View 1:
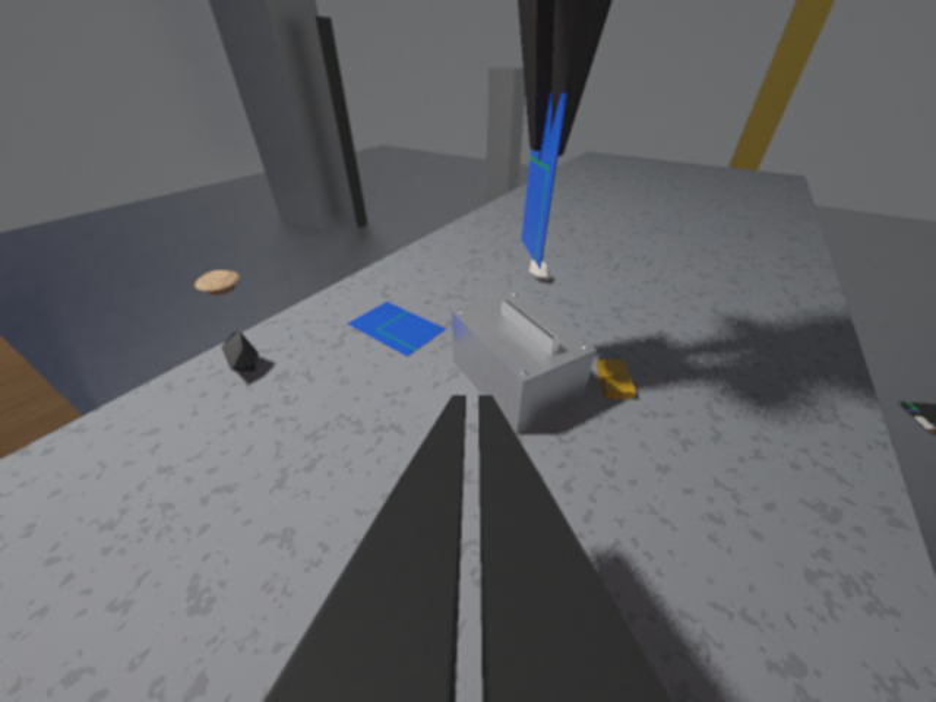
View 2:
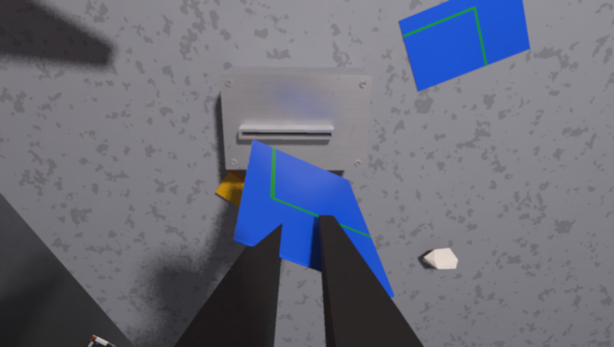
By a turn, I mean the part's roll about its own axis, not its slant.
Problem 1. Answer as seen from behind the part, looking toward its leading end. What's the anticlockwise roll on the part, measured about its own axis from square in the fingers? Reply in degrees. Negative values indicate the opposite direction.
-25
